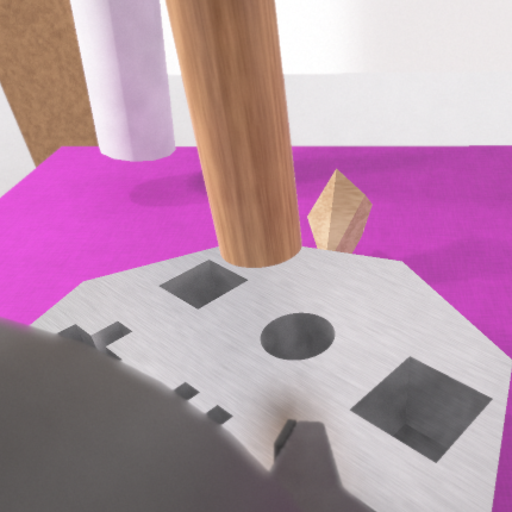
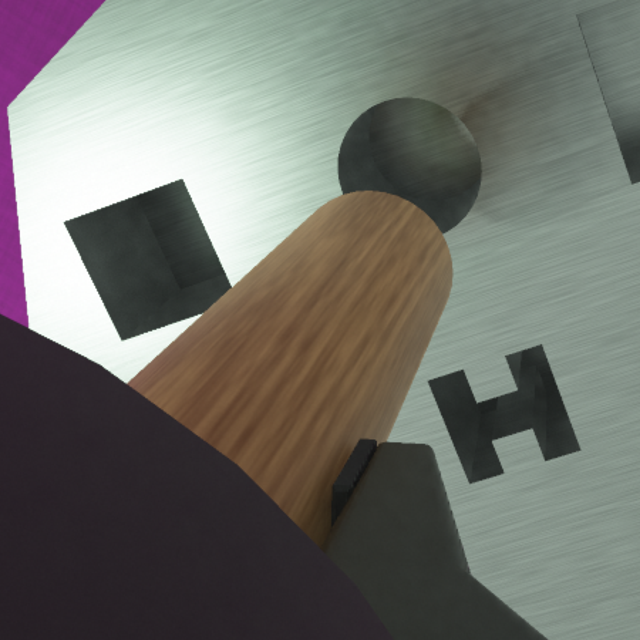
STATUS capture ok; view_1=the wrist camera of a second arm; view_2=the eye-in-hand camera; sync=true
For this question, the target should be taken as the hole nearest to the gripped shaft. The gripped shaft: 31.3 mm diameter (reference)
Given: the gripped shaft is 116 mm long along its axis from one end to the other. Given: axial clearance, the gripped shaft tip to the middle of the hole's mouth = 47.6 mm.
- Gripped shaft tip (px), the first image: (261, 246)
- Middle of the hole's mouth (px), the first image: (297, 335)
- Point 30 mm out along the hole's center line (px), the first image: (291, 279)
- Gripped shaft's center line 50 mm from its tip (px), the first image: (238, 108)
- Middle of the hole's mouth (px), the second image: (409, 170)
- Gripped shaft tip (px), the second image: (372, 270)
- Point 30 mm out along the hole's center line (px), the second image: (390, 198)
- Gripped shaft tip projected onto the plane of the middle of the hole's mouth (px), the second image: (406, 213)
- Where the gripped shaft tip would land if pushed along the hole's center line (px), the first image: (276, 341)
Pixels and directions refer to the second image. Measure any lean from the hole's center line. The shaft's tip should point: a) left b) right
a
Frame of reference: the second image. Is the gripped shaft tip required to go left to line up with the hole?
No
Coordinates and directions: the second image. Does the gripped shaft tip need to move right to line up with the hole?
Yes
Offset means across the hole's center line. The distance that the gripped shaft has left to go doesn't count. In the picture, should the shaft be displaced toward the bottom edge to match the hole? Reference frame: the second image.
No
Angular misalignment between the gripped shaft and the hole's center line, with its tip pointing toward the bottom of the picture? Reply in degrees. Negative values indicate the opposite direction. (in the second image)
0
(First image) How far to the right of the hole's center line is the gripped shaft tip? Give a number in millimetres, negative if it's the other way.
-10
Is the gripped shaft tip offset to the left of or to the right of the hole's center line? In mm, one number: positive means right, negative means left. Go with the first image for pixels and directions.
-10
